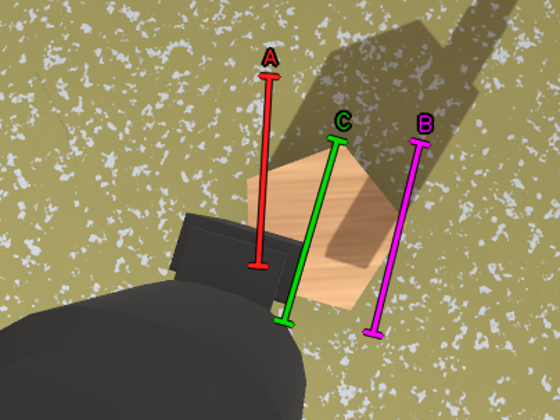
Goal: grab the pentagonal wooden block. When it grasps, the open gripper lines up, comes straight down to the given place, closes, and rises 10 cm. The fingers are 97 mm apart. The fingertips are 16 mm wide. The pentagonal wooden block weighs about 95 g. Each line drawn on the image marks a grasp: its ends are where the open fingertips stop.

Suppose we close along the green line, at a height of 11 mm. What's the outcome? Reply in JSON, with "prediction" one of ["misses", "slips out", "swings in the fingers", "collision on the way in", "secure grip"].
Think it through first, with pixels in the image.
Open fingertips: [283, 322] and [337, 140]
Way in: clear.
The fingers overlap it by 29 mm from their tips.
Width at the pads: 74 mm
Once gripped, the pads press on it head-on.
Weight: about 95 g
Center of mass: [320, 228], 5 mm horizontally from the middle of where it's gripped
The pads can hold that.
Answer: {"prediction": "secure grip"}
